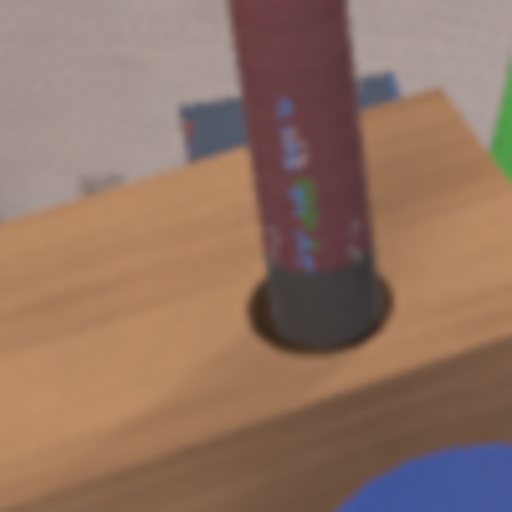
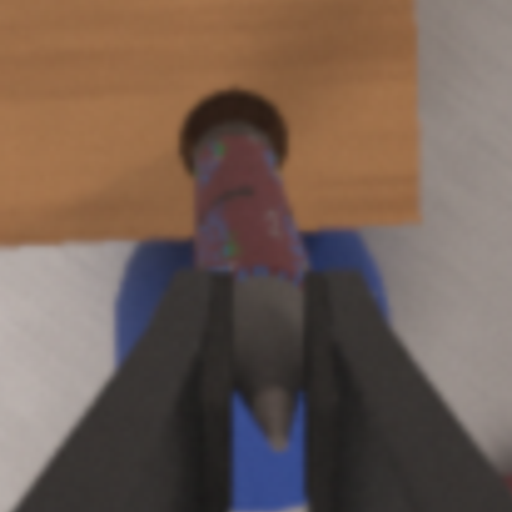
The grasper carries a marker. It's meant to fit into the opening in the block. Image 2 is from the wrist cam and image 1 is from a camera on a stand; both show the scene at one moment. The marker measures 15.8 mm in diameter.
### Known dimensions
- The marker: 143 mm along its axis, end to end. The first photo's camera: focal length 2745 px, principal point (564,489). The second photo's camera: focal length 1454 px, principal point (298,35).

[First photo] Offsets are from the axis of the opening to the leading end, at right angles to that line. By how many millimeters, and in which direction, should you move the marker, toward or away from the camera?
3.5 mm away from the camera
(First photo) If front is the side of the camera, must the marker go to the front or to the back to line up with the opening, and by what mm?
To the back, 3.5 mm.
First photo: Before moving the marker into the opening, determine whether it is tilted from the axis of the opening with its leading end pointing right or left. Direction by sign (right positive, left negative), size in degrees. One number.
0
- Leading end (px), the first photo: (328,317)
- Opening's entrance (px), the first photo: (320,305)
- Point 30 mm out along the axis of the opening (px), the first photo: (300,144)
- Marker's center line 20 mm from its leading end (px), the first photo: (313,205)
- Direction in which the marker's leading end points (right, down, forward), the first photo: [0.04, 0.74, 0.67]
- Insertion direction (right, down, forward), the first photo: [0.03, 0.69, 0.72]
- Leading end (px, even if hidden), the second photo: (234,162)
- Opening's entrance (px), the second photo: (234,143)
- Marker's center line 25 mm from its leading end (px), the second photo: (238,189)
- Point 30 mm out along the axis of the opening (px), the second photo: (237,186)
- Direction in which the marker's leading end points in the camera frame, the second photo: [-0.07, -0.11, 0.99]
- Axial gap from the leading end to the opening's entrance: 0.7 mm
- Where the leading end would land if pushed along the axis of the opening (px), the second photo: (234,161)
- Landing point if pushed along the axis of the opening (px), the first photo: (328,320)
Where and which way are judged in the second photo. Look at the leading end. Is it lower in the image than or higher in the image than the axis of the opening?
Lower
